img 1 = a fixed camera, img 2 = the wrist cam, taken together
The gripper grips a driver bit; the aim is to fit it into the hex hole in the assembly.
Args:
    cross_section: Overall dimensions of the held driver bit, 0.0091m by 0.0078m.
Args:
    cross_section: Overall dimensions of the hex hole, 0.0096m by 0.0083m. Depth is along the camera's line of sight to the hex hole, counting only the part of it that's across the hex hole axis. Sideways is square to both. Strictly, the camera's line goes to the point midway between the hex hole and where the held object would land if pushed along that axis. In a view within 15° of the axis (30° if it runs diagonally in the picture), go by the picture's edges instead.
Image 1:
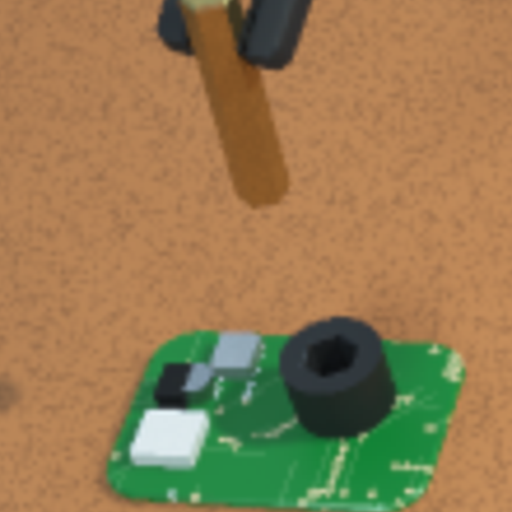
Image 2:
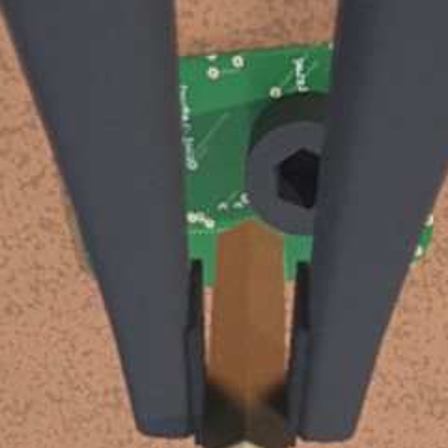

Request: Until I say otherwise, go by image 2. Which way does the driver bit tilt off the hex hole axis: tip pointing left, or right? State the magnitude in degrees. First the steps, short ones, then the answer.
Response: Tip at (249, 250)
30 mm back along its center line: (246, 394)
If it were straight, that would be at (232, 395)
The difference has a component of 14.1 px right
At about 10.08 px/mm, that's 14.1 / 10.08 = 1.4 mm
Its rear end leans asin(1.4 / 30) = 3° that way, so its tip points left
Final answer: left, 3 degrees
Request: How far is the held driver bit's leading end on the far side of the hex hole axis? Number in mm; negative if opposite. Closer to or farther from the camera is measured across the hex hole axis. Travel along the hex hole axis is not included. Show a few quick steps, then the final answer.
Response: Image 2: tip at (249, 250), hex hole at (304, 180)
Image 1: tip at (264, 191), hex hole at (330, 355)
Let g be the gap along the axis, d the offset away from image 2's camera, and s the offset to the right in image 2
s ≈ -6.4 mm
In image 2 it looks 8.2 mm out along the axis: 0.42 g + 0.91 d + 0.04 s = 8.2
In image 1 it looks 28.7 mm out along the axis: 0.71 g - 0.55 d - 0.44 s = 28.7
Solving: g = 32.2 mm, d = -5.5 mm
Final answer: -5.5
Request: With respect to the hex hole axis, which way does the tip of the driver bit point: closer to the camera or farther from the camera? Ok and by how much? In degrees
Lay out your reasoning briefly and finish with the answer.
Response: If it were straight, the driver bit would be seen about 28° from end-on
It's seen about 28° from end-on
Its rear end leans 28 - 28 = 0°
Final answer: 0 degrees
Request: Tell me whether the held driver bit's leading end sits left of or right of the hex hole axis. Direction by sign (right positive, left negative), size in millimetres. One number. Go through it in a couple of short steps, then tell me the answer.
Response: Tip at (249, 250), hex hole at (304, 180)
Gap along the axis ≈ 32.3 mm
Pushed straight in, it lands at (263, 140)
Its miss has a component of 44.9 px left
Scale that way ≈ 6.98 px/mm
Offset = 44.9 / 6.98 = 6.4 mm
Final answer: -6.4
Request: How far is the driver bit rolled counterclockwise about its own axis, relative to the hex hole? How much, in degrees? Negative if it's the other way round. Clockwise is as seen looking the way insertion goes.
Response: -8
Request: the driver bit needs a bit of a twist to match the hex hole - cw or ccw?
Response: ccw
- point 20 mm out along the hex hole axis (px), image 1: (302, 274)
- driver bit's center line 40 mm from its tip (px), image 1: (212, 10)
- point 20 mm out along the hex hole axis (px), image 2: (301, 246)
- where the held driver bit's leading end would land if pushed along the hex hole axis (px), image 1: (310, 324)
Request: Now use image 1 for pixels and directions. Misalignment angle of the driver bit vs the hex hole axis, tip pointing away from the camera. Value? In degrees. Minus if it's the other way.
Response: 1
